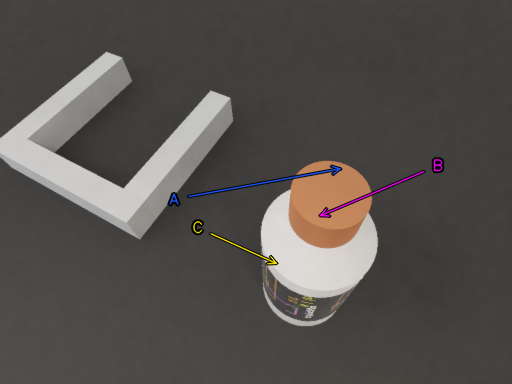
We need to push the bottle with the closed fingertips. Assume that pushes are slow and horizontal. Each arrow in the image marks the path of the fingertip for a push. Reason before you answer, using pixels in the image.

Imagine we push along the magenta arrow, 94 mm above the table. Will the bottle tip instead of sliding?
Center of mass: (310, 257)
Path: (424, 171) to (320, 215)
The push is 94 mm up, and the edge of the base is 25 mm past the center of mass.
Tipping takes table friction over about 0.3, and most tables have more.
Answer: Yes.
